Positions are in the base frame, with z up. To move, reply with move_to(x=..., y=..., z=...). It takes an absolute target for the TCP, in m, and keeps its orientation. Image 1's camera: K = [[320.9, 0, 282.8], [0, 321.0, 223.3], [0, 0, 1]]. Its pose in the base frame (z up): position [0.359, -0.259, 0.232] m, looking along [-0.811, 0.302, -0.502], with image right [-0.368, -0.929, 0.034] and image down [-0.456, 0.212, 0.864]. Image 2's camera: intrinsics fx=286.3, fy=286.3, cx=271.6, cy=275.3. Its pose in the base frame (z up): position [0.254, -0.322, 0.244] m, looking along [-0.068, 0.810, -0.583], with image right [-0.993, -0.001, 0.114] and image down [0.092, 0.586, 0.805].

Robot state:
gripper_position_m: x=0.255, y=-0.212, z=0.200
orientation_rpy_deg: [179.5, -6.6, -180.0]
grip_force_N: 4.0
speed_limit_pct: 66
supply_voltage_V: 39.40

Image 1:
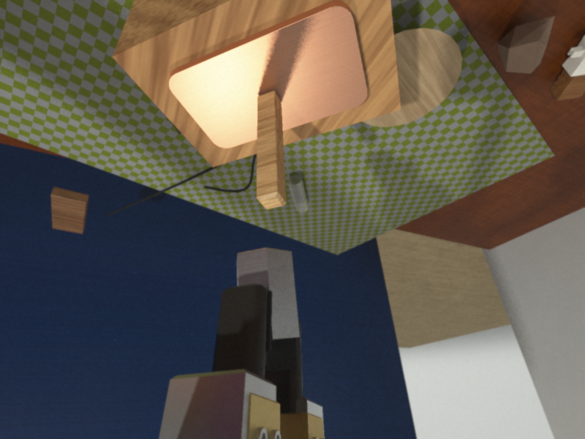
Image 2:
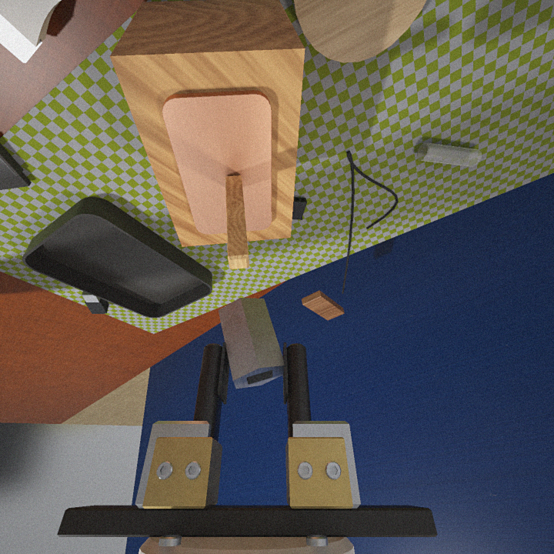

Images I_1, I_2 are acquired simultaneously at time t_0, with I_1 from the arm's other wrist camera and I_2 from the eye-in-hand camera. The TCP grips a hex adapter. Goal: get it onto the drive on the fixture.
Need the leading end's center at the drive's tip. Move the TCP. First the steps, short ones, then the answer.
Now at x=0.255, y=-0.212, z=0.200
Move by x=0.000, y=-0.004, z=-0.023
x: 0.255 + 0.000 = 0.255
y: -0.212 - 0.004 = -0.216
z: 0.200 - 0.023 = 0.177
Answer: move_to(x=0.255, y=-0.216, z=0.177)

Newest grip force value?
4.0 N

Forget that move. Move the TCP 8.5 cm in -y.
move_to(x=0.255, y=-0.297, z=0.200)
